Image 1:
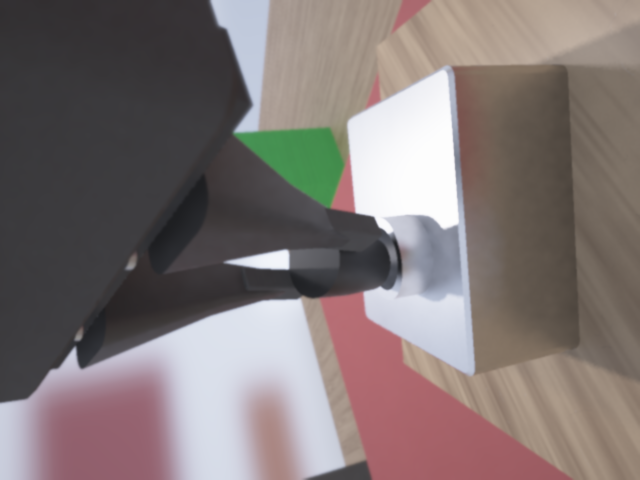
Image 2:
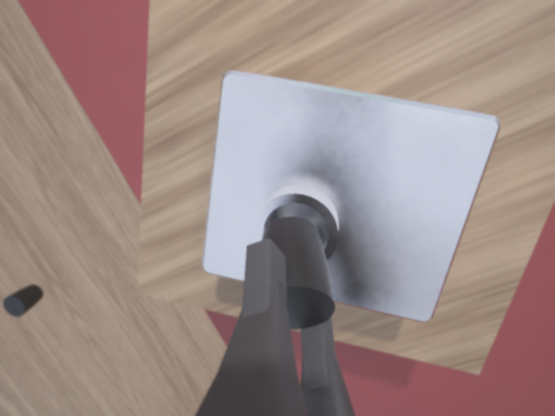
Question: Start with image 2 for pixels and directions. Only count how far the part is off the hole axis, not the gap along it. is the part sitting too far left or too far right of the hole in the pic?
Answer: too far left

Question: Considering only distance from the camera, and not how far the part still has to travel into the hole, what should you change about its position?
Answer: Move it farther from the camera

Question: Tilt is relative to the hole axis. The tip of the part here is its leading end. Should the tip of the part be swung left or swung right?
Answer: It should be swung right.

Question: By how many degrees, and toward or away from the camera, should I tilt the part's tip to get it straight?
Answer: 24 degrees, away from the camera.

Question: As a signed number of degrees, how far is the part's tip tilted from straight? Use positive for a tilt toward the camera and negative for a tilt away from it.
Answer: +24°

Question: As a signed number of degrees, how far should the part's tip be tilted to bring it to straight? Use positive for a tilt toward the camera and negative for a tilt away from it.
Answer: -24°
